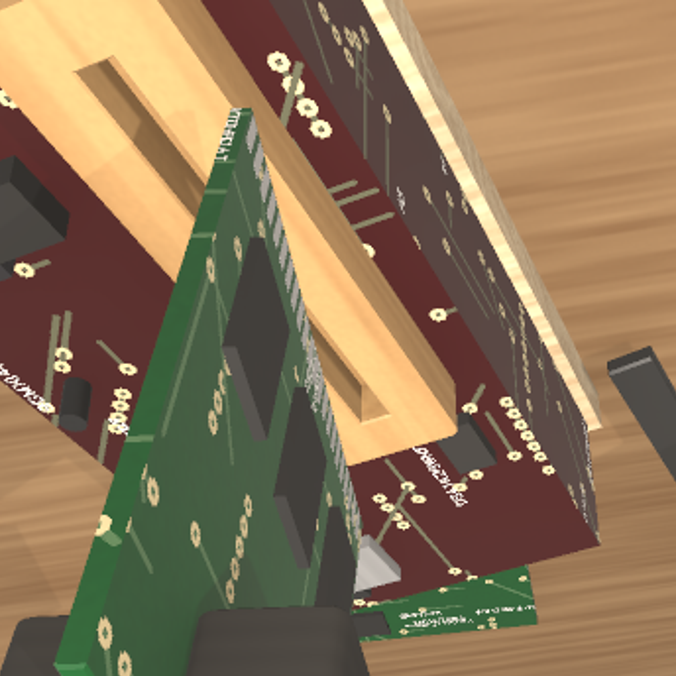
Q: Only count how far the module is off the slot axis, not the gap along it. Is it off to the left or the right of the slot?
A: right
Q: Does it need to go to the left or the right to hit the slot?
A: left
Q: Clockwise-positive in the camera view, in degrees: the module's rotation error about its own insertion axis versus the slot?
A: 18°
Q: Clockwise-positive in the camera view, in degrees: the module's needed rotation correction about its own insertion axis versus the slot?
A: -18°
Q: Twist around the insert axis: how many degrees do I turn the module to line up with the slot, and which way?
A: 18°, counterclockwise
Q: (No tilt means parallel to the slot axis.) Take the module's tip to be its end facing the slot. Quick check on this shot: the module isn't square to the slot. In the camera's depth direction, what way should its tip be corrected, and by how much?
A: Toward the camera, 9°
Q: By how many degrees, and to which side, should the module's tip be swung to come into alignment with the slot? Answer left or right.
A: 6 degrees, left
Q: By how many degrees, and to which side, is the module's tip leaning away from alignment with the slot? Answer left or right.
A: 6 degrees, right
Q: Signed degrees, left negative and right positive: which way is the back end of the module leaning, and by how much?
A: -6°
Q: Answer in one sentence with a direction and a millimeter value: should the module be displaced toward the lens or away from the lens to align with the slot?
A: It should be displaced 3.1 mm away from the lens.
